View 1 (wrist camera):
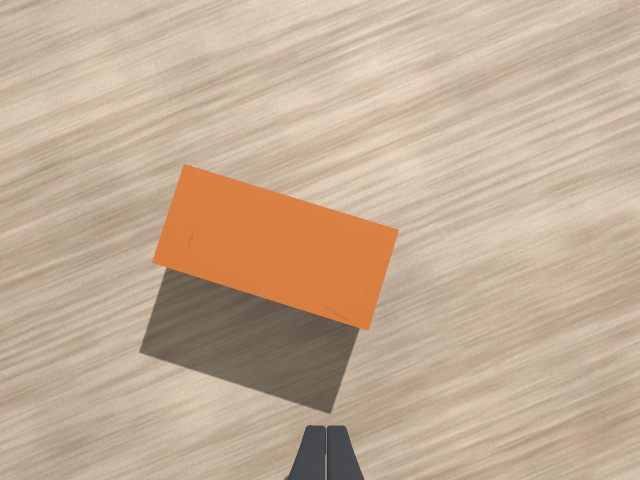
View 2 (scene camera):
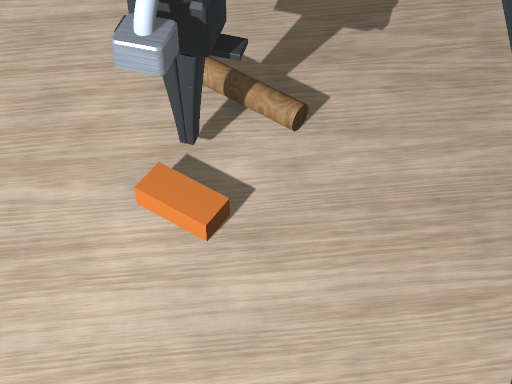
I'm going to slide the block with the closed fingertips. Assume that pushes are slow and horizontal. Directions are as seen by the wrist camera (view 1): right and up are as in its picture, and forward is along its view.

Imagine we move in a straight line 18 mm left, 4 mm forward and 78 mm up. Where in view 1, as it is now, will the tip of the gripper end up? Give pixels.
(269, 200)

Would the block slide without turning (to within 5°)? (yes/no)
no
